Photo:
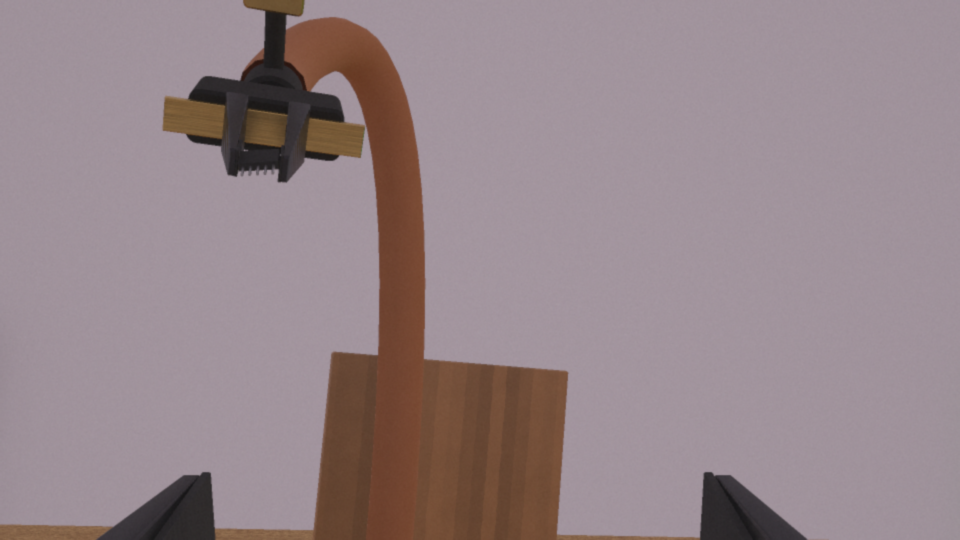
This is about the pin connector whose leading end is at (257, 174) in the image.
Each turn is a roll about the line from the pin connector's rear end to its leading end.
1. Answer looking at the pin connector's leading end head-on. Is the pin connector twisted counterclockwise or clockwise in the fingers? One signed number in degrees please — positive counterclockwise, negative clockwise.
13
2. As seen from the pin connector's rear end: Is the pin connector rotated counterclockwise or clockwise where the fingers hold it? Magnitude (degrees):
13 degrees clockwise
